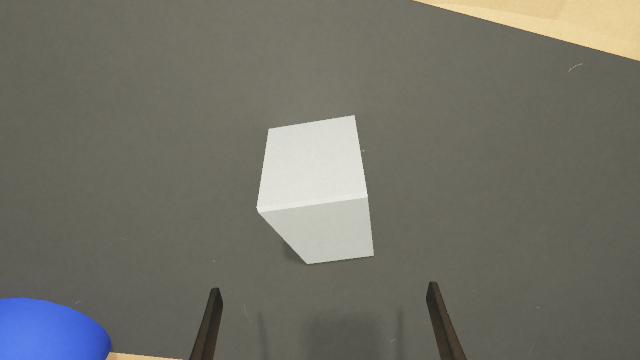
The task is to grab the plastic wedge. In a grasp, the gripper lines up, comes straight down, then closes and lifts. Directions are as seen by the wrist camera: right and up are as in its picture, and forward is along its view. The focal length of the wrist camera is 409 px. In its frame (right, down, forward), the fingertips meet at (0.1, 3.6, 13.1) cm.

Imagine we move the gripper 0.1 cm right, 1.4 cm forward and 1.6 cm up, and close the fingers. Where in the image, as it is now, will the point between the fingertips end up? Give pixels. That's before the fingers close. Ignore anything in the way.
(327, 235)

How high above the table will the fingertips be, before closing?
3.0 cm

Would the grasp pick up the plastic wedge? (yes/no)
no

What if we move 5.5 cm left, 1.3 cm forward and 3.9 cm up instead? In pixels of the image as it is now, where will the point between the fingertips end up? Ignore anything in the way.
(166, 172)

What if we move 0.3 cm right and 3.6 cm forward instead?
(329, 268)
